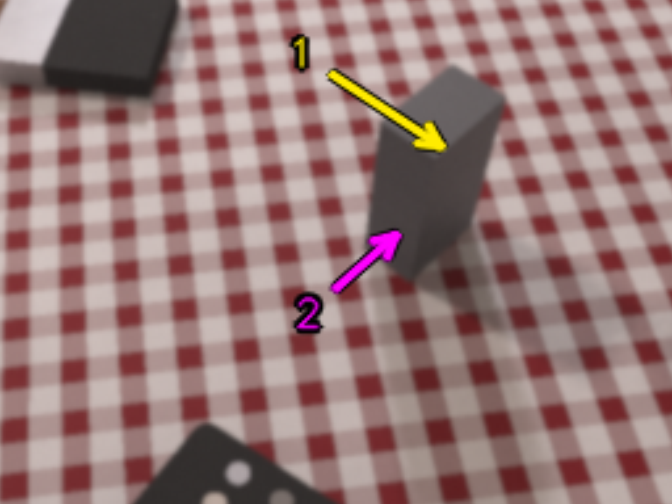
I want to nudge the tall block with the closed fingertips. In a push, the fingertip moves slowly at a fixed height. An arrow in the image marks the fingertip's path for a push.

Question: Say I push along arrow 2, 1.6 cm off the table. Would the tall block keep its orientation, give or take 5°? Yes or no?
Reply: Yes
